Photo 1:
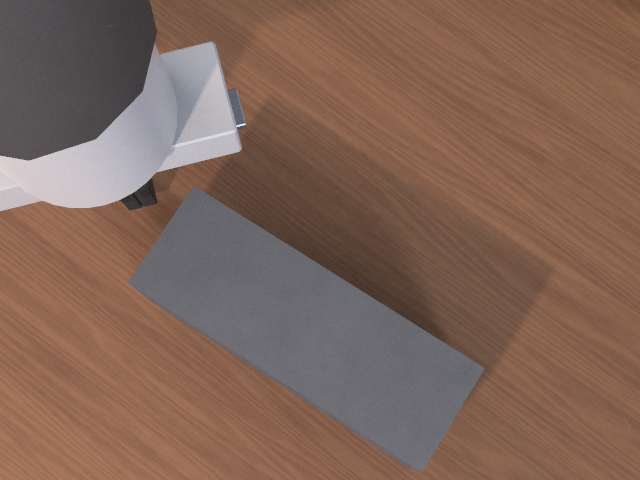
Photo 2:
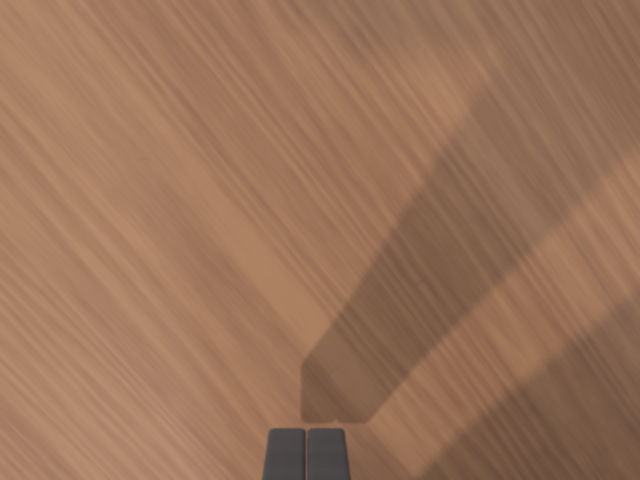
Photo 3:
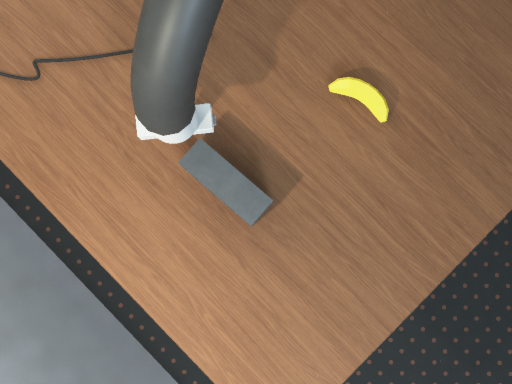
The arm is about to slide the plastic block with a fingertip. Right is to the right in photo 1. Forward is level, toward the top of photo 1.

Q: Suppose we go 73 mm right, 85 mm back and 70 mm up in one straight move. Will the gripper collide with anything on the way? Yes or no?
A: Yes
